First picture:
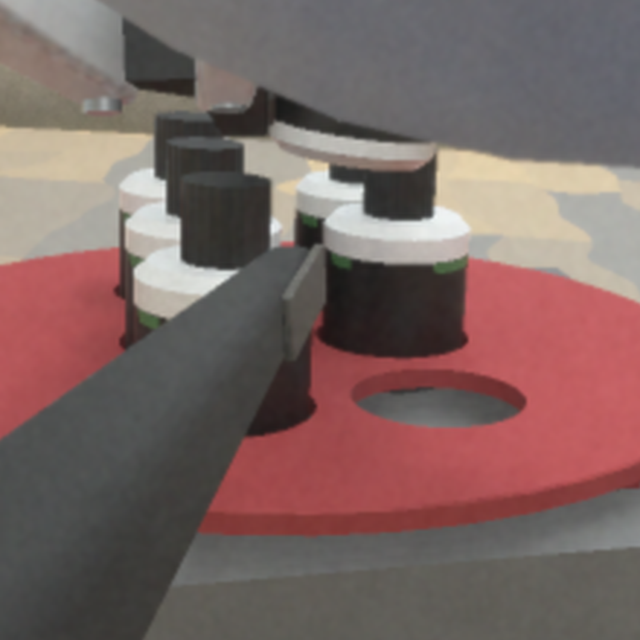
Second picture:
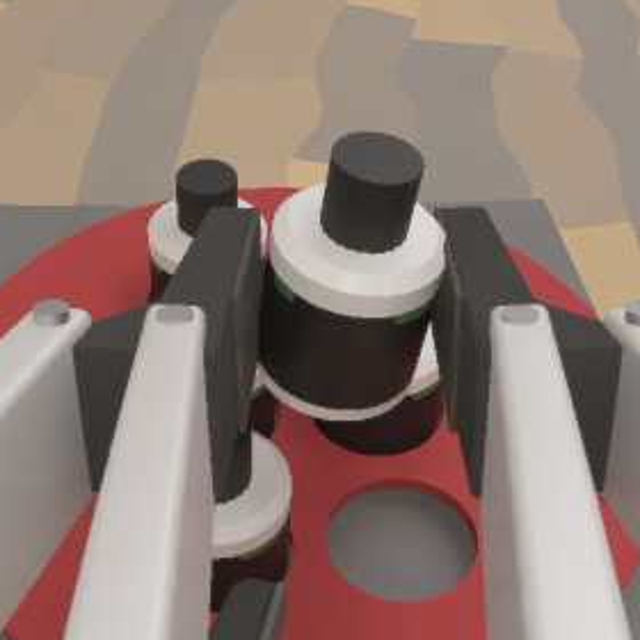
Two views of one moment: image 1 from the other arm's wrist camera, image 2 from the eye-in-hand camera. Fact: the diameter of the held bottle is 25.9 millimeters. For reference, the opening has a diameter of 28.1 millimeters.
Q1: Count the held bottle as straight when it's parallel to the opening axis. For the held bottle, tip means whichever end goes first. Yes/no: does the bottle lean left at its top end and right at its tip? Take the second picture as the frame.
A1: no

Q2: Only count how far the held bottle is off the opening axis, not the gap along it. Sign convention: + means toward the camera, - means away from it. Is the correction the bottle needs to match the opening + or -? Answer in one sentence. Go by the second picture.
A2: The correction is +.

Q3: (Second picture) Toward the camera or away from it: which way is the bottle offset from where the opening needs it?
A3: Away

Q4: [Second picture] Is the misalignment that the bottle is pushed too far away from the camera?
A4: Yes

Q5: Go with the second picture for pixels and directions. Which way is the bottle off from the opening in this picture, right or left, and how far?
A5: Left, 15.9 mm

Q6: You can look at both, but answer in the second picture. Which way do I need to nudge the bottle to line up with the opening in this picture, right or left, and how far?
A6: Right, 15.9 mm
